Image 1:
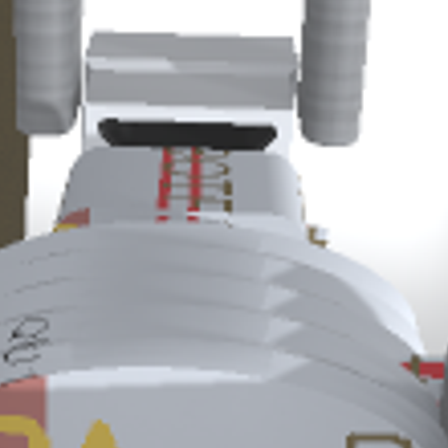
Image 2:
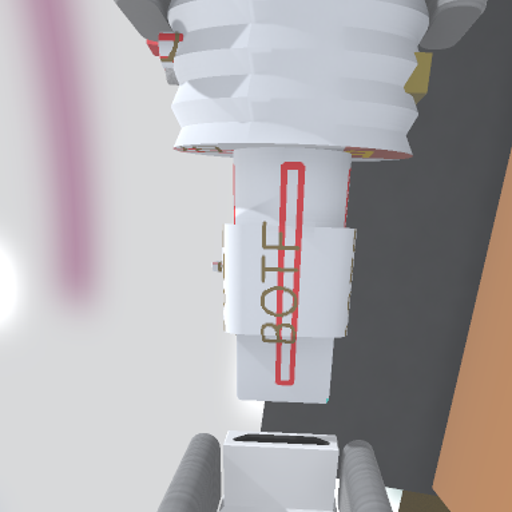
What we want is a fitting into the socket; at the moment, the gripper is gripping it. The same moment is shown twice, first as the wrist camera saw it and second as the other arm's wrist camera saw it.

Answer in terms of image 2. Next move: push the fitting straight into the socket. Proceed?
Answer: Yes. It's lined up and straight, so slide it straight in.
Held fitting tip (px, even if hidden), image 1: (186, 164)
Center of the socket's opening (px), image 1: (186, 140)
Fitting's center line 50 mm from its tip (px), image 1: (177, 307)
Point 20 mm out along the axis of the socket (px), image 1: (183, 185)
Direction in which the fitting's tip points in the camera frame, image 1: [0.04, -0.44, 0.90]
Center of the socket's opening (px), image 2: (281, 439)
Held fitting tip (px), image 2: (282, 399)
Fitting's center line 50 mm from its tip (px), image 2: (291, 183)
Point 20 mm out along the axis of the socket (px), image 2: (284, 367)
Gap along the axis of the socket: 11.4 mm
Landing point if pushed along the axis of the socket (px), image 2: (281, 439)
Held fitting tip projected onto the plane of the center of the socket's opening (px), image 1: (187, 140)
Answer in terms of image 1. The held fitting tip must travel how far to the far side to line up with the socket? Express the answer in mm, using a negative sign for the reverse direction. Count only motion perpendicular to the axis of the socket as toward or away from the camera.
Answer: 0.0
